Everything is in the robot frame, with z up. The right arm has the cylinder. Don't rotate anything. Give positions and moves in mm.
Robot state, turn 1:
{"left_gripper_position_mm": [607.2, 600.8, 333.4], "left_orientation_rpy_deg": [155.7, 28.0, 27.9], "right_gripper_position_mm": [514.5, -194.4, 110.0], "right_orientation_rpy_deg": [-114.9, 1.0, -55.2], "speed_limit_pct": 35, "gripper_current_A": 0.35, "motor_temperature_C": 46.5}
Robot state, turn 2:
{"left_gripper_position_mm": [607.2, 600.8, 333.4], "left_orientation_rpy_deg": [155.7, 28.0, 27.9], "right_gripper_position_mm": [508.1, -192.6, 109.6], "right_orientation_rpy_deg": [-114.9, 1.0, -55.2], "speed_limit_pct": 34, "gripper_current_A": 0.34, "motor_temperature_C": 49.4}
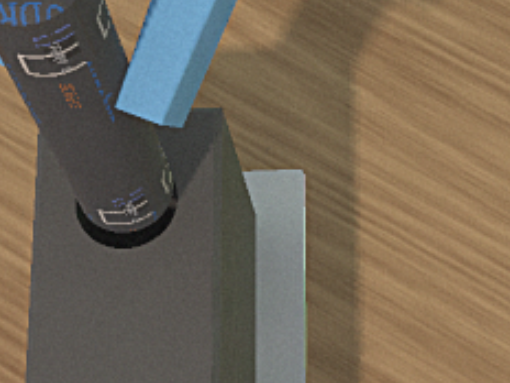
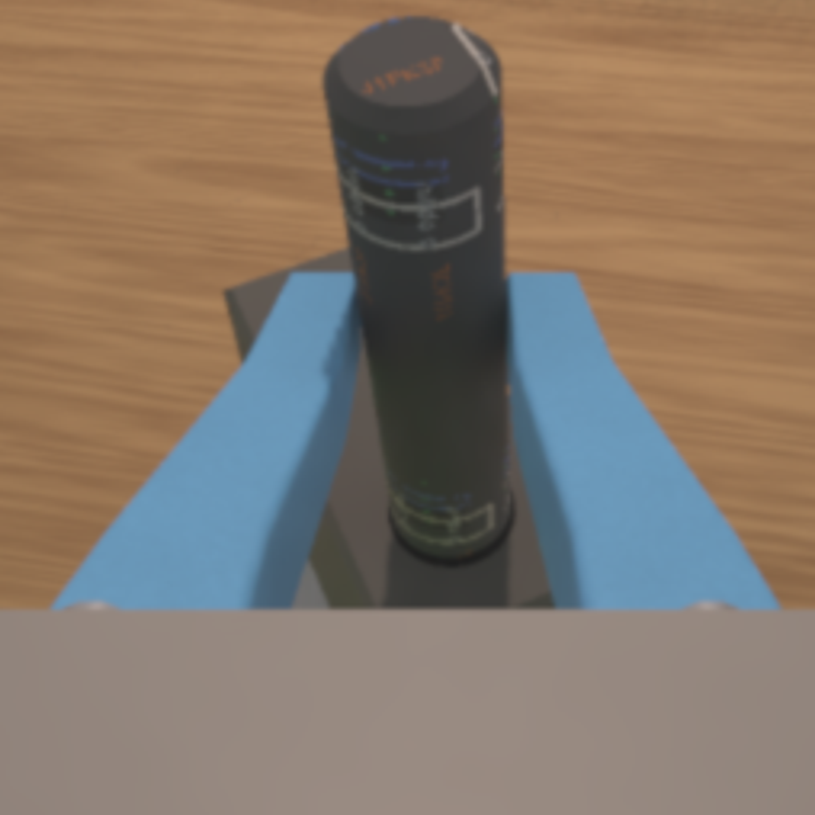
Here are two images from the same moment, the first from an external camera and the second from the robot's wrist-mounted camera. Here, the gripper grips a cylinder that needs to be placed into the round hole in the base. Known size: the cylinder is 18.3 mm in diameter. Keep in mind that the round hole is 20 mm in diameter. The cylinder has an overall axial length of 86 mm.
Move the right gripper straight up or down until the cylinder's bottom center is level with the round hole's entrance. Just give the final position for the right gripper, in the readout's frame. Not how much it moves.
[508.1, -192.6, 107.6]
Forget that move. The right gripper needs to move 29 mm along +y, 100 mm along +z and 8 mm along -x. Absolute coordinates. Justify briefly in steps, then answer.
Now at [508.1, -192.6, 109.6]
Move by [-8.0, 29.0, 100.0]
x: 508.1 - 8.0 = 500.1
y: -192.6 + 29.0 = -163.6
z: 109.6 + 100.0 = 209.6
So: [500.1, -163.6, 209.6]
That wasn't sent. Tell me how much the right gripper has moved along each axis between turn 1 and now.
[-6.4, 1.8, -0.4]
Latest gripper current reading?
0.34 A
